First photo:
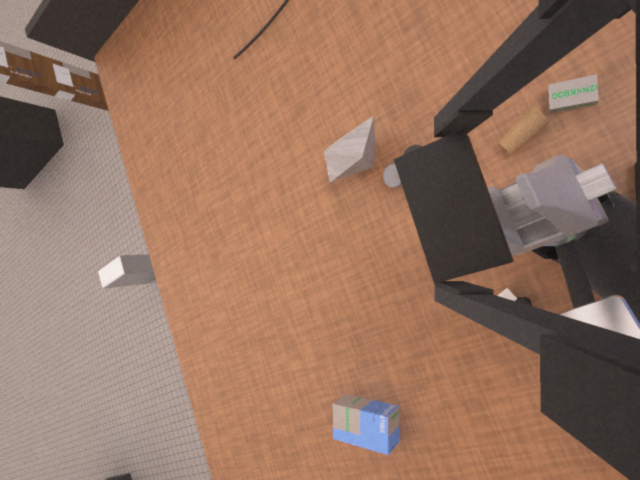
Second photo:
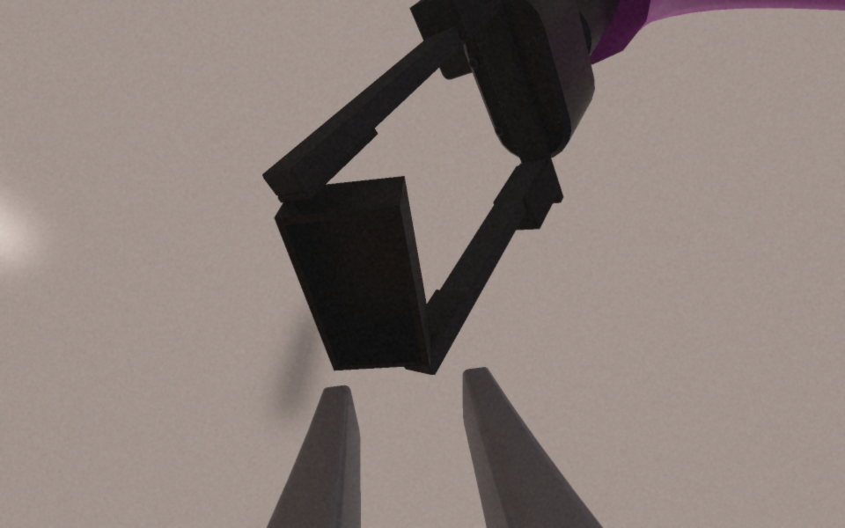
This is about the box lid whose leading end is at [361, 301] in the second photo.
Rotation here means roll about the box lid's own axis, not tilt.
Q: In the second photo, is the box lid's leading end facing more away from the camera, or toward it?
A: toward
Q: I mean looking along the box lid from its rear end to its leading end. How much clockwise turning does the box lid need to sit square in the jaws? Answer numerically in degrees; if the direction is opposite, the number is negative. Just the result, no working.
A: 17.9
